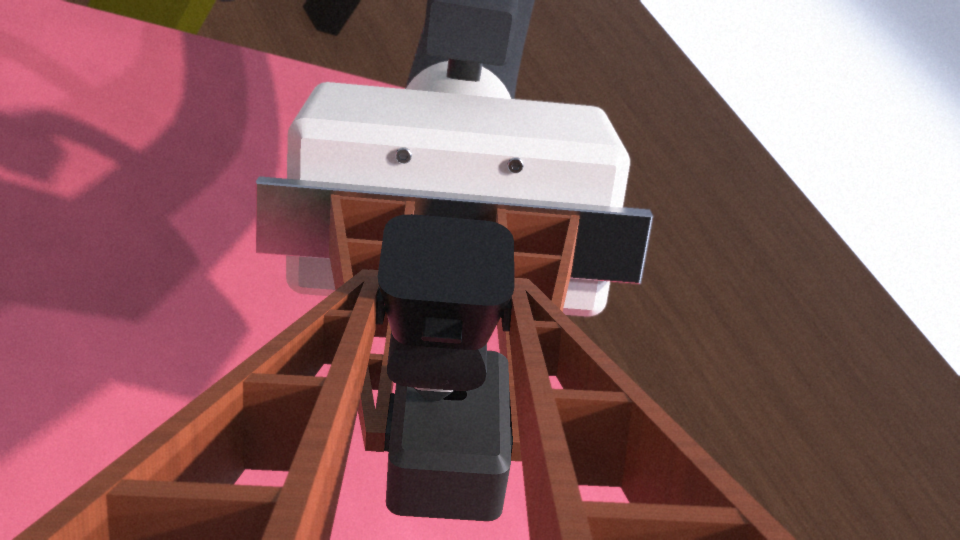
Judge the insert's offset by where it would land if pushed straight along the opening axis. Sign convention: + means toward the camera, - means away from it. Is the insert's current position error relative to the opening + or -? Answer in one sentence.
The error is +.

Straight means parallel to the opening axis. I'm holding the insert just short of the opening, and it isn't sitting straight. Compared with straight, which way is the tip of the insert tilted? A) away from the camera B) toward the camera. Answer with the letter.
A

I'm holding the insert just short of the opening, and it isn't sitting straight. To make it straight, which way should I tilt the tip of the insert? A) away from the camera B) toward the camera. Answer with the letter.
B

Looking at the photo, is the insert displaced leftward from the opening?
Yes
